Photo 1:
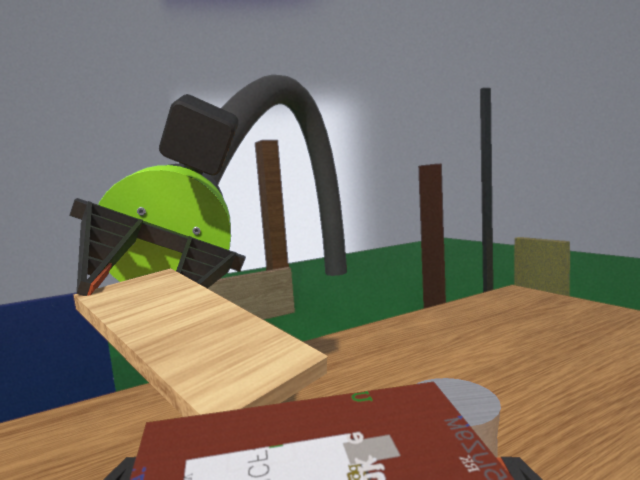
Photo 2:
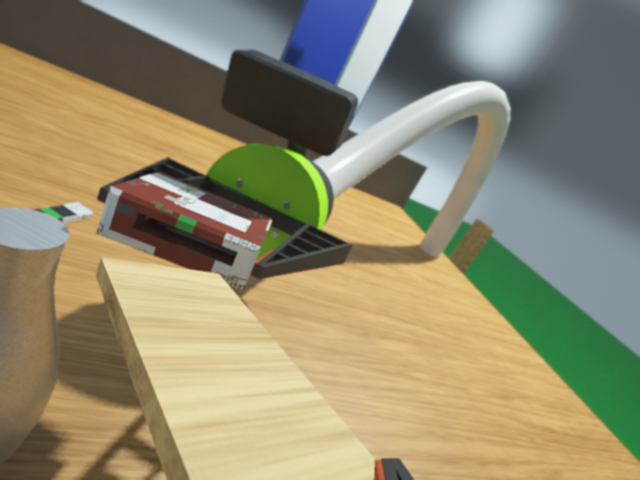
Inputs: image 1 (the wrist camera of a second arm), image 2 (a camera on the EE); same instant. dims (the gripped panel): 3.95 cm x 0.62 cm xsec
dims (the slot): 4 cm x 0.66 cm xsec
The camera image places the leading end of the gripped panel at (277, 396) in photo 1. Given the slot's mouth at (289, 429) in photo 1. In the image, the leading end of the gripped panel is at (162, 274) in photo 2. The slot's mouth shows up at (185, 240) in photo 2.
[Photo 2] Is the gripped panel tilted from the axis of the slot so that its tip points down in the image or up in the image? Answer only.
up

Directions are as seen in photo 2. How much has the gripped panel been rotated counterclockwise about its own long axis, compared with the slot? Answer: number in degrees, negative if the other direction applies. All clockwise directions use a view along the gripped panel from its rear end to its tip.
0

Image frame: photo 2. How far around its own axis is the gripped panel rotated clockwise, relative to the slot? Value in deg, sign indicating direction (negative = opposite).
0

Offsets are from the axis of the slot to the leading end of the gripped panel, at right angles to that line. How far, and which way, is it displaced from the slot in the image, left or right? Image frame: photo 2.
2.4 mm left

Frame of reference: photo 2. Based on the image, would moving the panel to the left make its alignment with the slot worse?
Yes

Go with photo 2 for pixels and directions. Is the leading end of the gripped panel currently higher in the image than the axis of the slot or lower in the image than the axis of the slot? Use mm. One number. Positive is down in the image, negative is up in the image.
6.2

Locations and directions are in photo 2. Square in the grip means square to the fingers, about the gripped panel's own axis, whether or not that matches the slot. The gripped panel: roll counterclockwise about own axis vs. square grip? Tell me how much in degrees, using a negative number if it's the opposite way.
-28

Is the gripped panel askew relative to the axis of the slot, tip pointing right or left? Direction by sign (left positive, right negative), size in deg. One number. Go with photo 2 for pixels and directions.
32
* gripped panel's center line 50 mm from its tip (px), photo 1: (183, 327)
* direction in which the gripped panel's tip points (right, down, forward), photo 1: [0.73, 0.23, -0.65]
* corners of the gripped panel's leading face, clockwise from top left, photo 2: (101, 256), (218, 273), (212, 288), (95, 274)
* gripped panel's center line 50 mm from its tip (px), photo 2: (218, 364)
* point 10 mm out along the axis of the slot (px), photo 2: (177, 247)
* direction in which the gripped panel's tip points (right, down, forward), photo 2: [-0.56, -0.39, 0.73]
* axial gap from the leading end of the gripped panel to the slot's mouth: 21.1 mm
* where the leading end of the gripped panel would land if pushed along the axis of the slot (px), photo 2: (181, 255)
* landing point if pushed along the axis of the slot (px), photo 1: (288, 455)
